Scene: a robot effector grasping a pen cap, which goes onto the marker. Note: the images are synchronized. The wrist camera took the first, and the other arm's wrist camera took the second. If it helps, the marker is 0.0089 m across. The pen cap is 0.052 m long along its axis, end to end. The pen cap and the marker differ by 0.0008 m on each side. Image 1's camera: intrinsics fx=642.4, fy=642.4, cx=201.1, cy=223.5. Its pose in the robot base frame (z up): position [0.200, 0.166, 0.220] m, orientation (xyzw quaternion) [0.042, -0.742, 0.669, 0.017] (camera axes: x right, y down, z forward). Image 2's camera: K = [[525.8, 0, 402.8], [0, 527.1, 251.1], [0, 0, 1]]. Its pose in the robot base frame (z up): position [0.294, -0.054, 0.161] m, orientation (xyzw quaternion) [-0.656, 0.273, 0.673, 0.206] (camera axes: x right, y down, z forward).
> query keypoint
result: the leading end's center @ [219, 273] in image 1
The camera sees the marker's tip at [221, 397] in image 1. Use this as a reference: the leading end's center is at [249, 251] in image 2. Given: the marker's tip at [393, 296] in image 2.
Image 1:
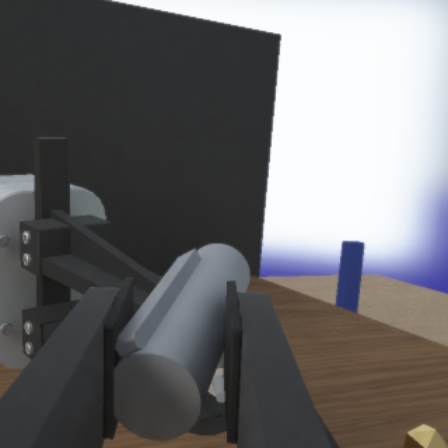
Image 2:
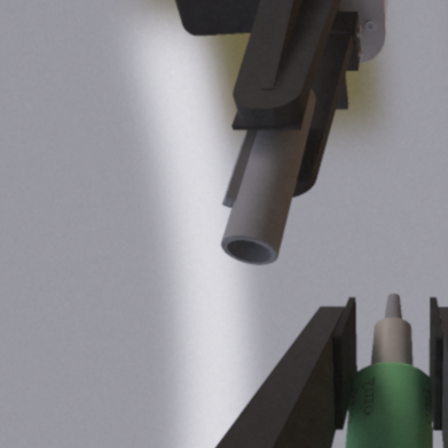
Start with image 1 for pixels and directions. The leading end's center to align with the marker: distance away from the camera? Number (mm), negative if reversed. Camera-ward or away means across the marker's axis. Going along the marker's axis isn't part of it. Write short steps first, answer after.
Image 1: leading end at [219, 273], marker at [221, 397]
Image 2: leading end at [249, 251], marker at [393, 296]
Let g be the gap along the axis, d the offset away from image 1's camera, and s the offset to the right in image 1
s ≈ 0.8 mm
In image 1 it looks -25.9 mm out along the axis: 0.44 g + 0.9 d = -25.9
In image 2 it looks 9.6 mm out along the axis: 0.8 g - 0.02 d - 0.59 s = 9.6
Solving: g = 11.7 mm, d = -34.5 mm
Answer: 34.5
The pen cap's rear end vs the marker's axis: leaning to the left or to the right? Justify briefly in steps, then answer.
Leading end at [219, 273]
50 mm back along its center line: [157, 390]
If it were straight, that would be at [224, 369]
The difference has a component of 68.7 px to the left
At about 7.1 px/mm, that's 68.7 / 7.1 = 9.7 mm
Its rear end leans asin(9.7 / 50) = 11° that way, so its leading end points to the right
Answer: Left
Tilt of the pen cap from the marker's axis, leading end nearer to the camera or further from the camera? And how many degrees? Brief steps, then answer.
Leading end at [219, 273]
50 mm back along its center line: [157, 390]
If it were straight, that would be at [224, 369]
The difference has a component of 20.7 px further from the camera
At about 6.64 px/mm, that's 20.7 / 6.64 = 3.1 mm
Its rear end leans asin(3.1 / 50) = 4° that way, so its leading end points nearer to the camera
Answer: Nearer, 4 degrees
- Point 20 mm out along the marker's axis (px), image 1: [223, 440]
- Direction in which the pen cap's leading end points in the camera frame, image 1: [0.20, -0.26, 0.94]
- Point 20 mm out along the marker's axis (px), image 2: [395, 232]
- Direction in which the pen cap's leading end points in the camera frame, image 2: [-0.09, 0.86, -0.51]
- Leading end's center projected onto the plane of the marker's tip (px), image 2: [238, 290]
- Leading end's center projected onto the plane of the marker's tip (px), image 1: [218, 259]
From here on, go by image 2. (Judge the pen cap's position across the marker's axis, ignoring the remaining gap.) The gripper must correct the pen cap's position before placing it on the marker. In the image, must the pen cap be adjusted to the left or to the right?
To the right
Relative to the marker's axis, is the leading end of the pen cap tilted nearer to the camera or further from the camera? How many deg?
Further, 12 degrees
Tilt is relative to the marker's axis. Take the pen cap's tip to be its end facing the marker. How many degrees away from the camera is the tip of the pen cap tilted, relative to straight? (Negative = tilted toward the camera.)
12°
